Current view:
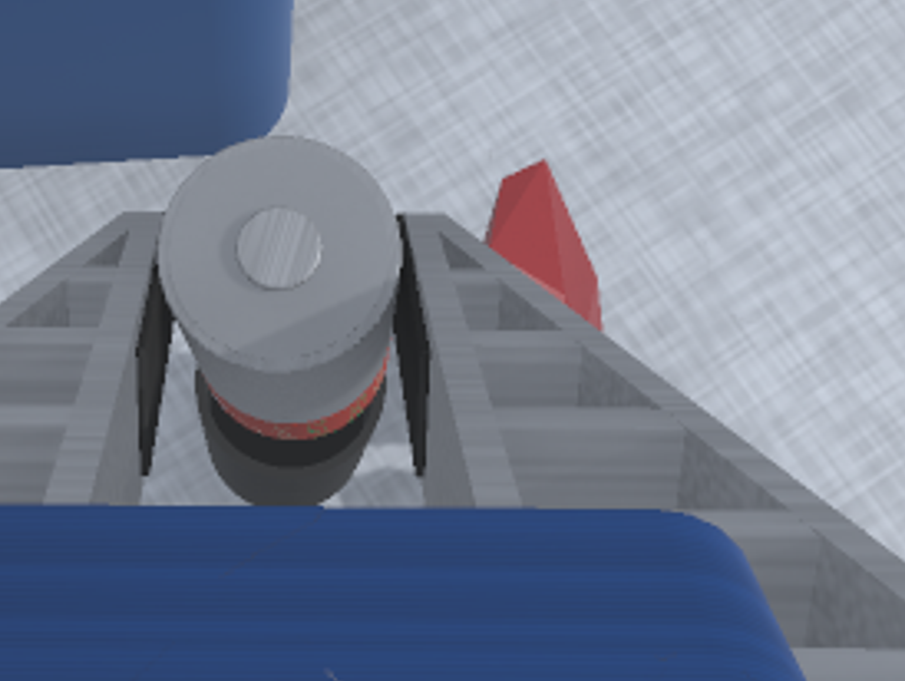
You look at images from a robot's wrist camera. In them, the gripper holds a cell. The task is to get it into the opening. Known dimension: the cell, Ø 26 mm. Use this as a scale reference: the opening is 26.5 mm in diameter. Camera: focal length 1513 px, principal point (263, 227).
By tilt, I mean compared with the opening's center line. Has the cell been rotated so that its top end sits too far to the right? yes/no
no
